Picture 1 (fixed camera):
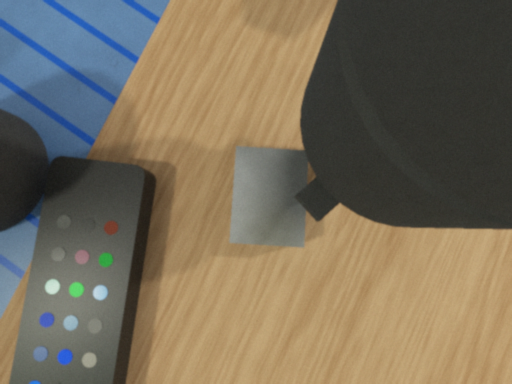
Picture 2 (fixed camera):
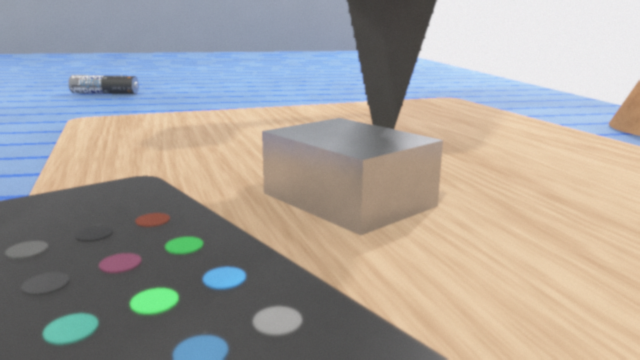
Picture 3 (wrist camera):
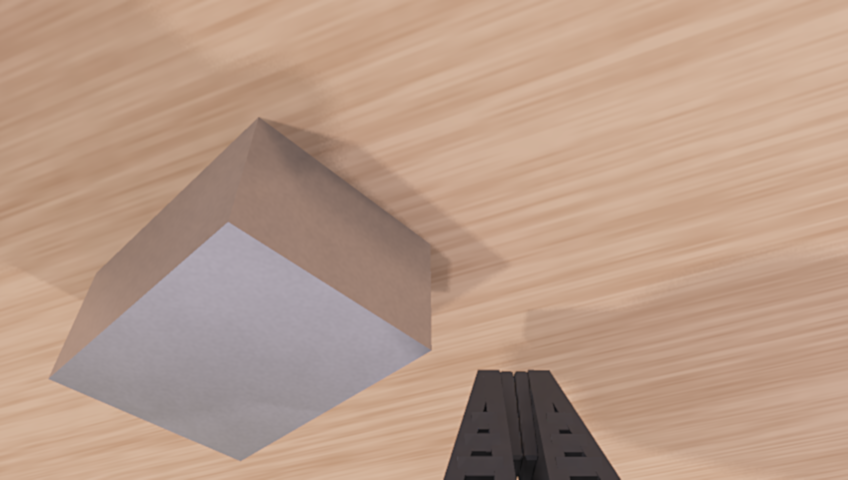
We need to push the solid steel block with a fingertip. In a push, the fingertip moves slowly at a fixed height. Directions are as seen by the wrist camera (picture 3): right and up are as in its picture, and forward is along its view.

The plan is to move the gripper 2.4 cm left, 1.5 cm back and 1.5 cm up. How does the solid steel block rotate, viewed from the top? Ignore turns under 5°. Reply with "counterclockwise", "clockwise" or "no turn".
counterclockwise

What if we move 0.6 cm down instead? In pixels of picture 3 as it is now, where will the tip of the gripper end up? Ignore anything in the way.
(511, 415)

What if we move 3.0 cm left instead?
(342, 383)
